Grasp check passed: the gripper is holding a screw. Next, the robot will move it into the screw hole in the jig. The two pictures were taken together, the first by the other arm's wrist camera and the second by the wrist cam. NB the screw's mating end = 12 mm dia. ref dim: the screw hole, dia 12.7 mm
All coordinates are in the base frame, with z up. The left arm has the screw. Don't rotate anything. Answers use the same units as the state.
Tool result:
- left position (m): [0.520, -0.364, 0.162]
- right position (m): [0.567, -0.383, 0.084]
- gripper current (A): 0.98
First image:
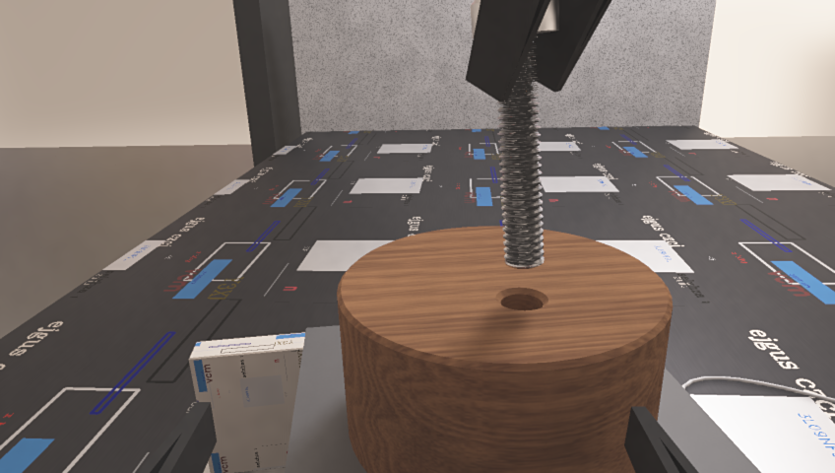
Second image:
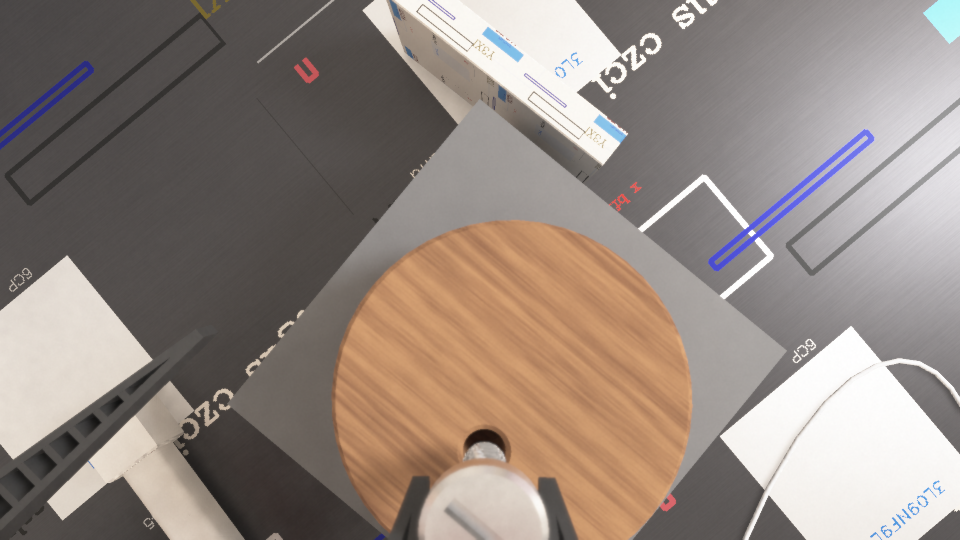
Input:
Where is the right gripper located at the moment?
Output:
[0.567, -0.383, 0.084]
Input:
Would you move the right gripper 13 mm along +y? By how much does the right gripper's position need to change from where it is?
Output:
[0.000, 0.013, 0.000]
